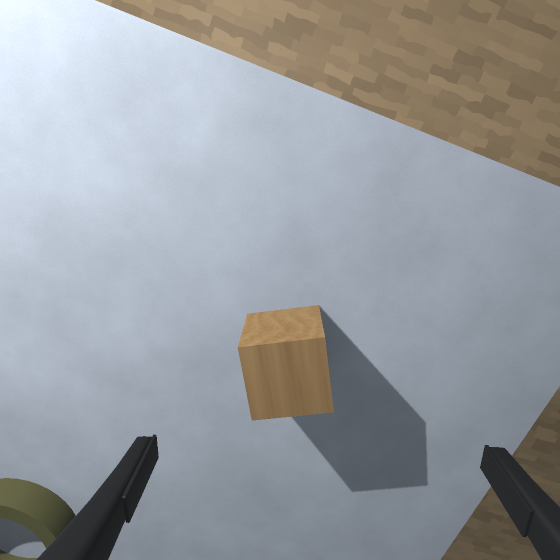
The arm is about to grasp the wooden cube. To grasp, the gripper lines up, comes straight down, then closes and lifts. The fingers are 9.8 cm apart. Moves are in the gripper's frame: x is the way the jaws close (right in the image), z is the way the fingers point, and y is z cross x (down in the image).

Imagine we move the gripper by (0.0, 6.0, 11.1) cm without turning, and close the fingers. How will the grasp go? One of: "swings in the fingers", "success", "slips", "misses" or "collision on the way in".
slips

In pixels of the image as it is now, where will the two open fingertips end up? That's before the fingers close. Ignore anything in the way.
(224, 398) and (379, 402)
